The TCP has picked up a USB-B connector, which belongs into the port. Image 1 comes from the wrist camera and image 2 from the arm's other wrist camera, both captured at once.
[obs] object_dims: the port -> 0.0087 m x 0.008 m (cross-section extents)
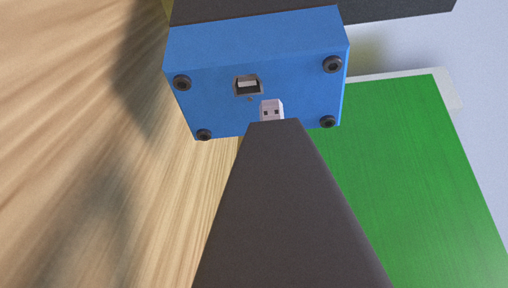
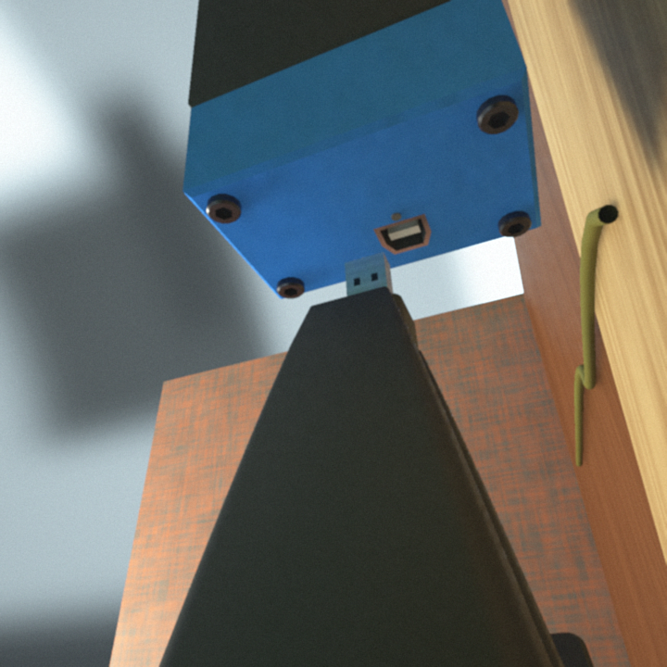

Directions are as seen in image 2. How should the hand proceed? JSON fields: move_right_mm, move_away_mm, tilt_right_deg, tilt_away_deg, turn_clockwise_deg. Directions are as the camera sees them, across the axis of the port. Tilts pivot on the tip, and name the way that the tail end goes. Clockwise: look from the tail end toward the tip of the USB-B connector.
{"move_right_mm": 8.0, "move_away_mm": 1.7, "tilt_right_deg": 1, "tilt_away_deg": 3, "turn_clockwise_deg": 0}
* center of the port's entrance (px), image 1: [247, 85]
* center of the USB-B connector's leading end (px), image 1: [270, 105]
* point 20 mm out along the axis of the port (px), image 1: [248, 129]
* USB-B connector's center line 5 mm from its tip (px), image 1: [271, 117]
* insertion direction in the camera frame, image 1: [-0.03, -0.80, 0.59]
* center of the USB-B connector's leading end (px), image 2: [369, 267]
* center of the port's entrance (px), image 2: [405, 236]
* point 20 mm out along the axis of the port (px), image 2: [418, 317]
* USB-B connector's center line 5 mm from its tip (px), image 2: [371, 287]
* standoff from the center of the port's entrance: 7.9 mm
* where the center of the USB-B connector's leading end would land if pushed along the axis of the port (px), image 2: [366, 236]
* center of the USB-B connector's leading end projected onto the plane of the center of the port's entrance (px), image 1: [269, 89]
